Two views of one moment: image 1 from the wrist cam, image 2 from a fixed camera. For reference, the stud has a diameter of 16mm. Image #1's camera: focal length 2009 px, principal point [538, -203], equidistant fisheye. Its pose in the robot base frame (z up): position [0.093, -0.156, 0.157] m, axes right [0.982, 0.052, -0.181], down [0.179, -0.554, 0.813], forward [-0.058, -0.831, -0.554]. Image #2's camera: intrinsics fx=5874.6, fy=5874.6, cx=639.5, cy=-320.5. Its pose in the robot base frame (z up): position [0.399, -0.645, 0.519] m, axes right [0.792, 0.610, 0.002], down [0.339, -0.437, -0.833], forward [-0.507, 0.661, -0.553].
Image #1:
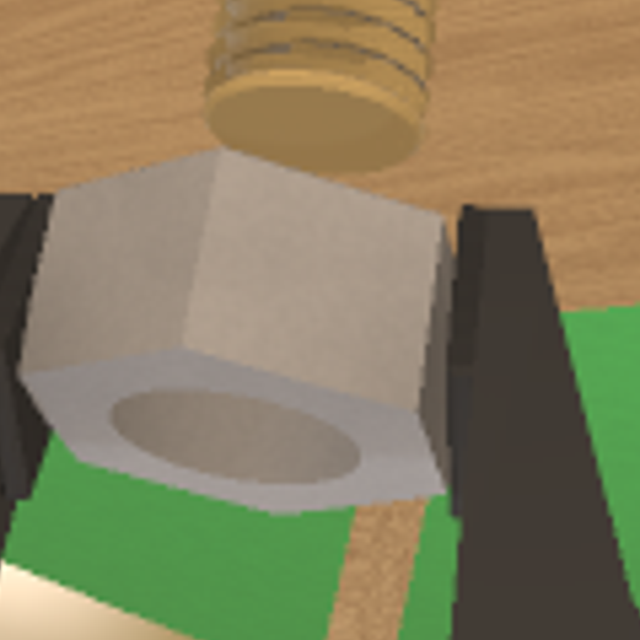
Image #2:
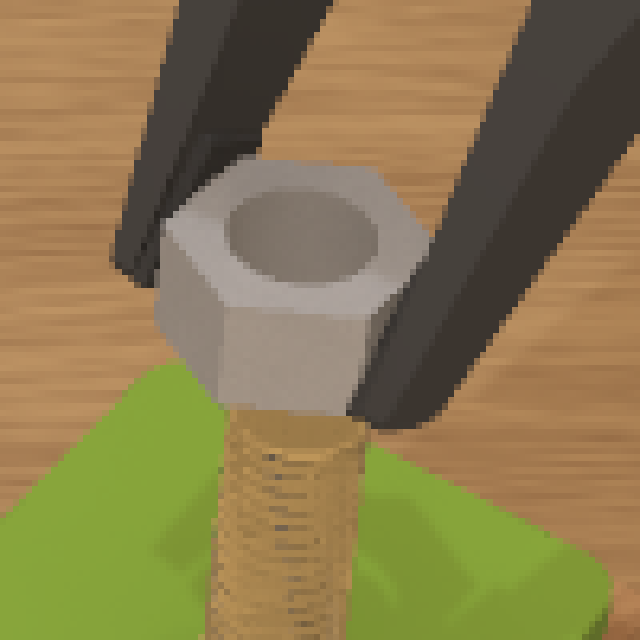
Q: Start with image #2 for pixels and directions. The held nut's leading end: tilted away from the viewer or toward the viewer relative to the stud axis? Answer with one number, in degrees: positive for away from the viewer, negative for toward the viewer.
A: -5
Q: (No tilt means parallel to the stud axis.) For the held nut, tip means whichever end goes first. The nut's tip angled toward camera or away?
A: toward
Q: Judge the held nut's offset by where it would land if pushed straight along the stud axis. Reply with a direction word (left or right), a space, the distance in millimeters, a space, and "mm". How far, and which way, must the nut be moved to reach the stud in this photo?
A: right 1.9 mm
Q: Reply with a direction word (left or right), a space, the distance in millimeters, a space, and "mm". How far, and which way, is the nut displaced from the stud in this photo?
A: left 1.9 mm
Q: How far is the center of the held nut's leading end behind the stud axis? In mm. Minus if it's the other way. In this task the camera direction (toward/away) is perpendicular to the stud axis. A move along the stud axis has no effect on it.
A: 1.0
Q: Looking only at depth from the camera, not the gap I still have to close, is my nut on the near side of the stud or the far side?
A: It's on the far side.
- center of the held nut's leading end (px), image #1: [267, 252]
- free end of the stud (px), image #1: [312, 132]
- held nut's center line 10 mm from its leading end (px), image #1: [243, 388]
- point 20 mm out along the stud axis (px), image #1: [281, 409]
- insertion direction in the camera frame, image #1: [0.05, -0.82, 0.57]
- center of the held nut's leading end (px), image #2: [290, 335]
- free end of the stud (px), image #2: [300, 404]
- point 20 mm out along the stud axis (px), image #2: [315, 269]
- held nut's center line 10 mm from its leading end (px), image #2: [299, 262]
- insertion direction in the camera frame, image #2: [-0.12, 0.79, 0.60]
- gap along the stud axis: 9.0 mm
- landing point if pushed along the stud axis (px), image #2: [283, 395]
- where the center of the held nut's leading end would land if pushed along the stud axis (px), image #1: [282, 131]
